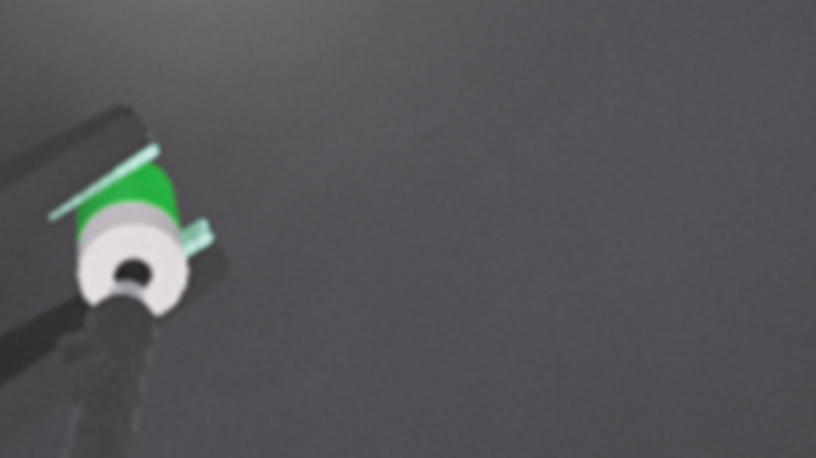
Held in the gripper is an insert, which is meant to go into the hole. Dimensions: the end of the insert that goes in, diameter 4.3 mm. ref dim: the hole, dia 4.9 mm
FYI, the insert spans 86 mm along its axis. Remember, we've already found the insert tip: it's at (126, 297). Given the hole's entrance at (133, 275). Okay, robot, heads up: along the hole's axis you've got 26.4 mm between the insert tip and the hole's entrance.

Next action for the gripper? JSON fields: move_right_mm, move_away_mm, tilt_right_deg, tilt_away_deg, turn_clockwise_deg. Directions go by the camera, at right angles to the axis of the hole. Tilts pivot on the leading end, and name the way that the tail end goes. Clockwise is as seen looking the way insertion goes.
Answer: {"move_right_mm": 1.0, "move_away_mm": 10.6, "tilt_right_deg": 7, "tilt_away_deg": 0, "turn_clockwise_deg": 0}
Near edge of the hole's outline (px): (131, 258)
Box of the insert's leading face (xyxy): [107, 280, 146, 314]
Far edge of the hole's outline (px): (134, 292)
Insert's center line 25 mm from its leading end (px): (105, 418)
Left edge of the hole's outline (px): (114, 277)
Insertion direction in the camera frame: [0.02, -0.47, 0.88]
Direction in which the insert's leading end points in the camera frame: [0.15, -0.48, 0.87]
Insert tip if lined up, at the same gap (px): (144, 379)
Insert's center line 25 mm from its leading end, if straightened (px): (138, 417)
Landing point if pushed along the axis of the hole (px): (117, 200)
